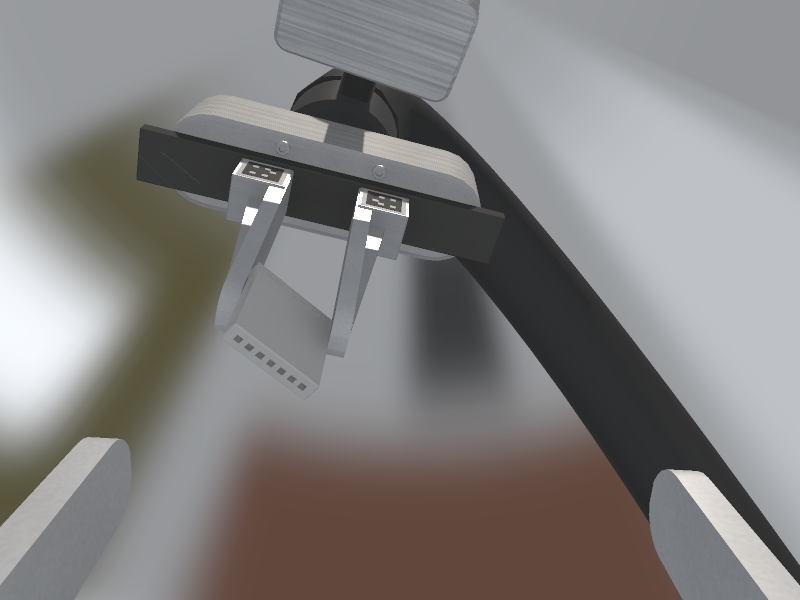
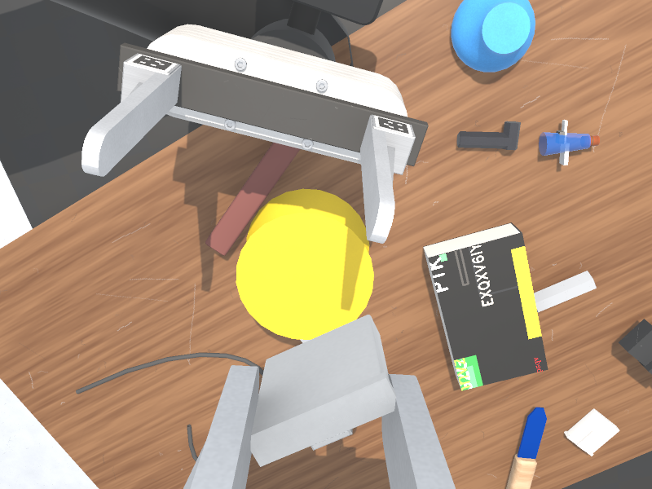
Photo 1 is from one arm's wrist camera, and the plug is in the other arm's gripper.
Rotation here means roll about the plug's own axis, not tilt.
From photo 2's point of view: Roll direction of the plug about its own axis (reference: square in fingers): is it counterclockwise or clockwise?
Counterclockwise
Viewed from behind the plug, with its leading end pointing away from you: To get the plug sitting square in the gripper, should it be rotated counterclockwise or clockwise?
Clockwise
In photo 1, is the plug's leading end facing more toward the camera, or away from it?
Toward
